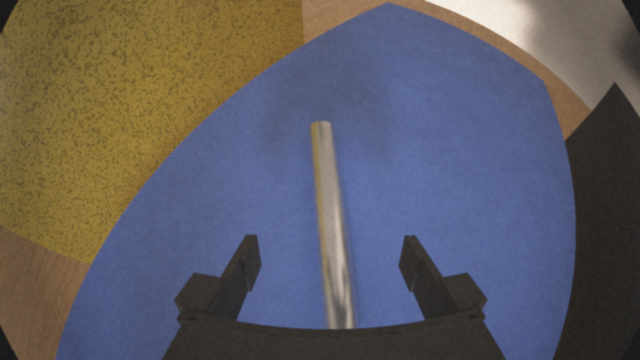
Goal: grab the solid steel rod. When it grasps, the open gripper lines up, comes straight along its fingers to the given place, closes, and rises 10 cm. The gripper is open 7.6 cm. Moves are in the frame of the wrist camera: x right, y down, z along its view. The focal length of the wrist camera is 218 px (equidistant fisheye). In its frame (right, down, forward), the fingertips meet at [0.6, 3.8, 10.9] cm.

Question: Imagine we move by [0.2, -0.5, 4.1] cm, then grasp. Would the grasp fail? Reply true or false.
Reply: false
